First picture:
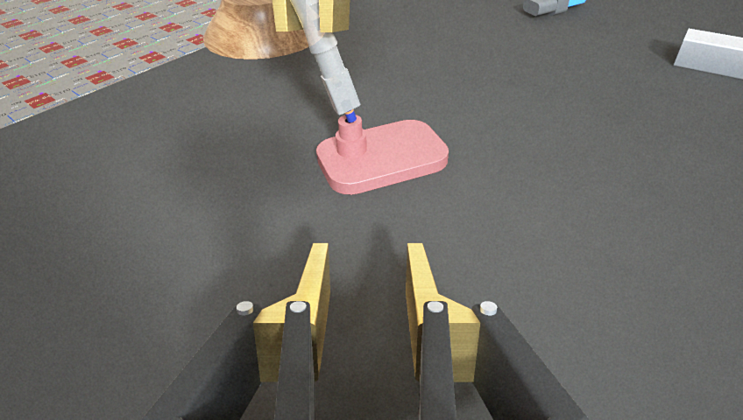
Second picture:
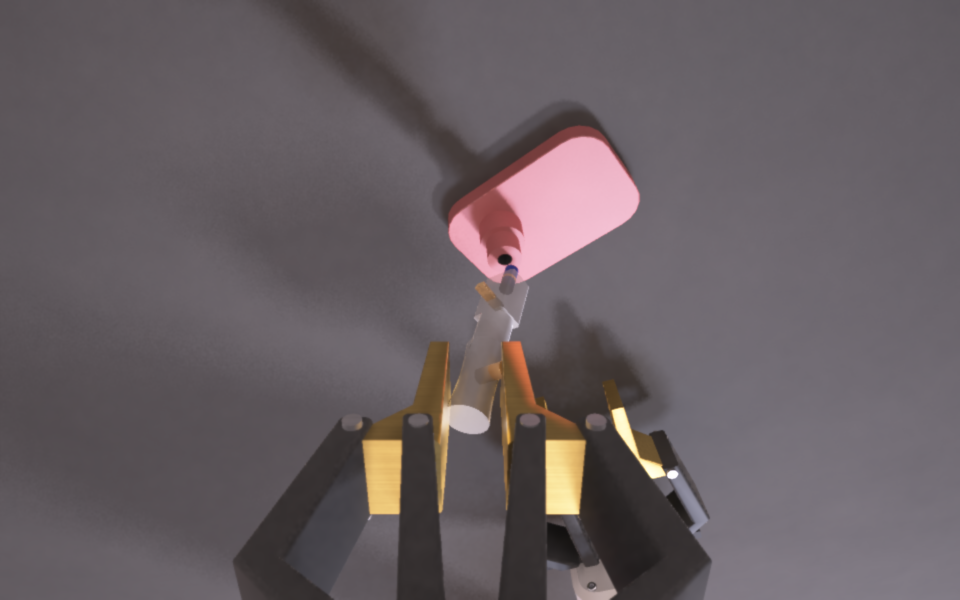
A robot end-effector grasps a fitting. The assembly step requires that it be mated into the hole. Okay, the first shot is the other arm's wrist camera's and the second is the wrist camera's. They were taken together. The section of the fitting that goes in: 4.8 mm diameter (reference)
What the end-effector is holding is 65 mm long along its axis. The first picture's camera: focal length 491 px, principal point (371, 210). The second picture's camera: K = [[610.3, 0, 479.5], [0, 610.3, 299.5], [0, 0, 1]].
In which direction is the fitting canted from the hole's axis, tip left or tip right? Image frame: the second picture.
Right
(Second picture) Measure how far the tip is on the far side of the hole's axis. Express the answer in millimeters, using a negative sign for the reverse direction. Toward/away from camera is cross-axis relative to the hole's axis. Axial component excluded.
3.2
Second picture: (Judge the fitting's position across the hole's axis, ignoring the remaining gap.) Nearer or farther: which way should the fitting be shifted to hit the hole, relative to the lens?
Nearer
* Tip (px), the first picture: (352, 120)
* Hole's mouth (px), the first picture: (349, 120)
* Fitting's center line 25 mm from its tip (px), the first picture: (334, 75)
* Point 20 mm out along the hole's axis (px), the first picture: (347, 84)
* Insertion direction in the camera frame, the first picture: [0.03, 0.74, 0.67]
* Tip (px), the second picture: (511, 269)
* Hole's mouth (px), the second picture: (504, 259)
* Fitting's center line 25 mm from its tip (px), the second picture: (496, 319)
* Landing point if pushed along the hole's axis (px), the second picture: (511, 265)
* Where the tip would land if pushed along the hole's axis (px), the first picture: (352, 123)
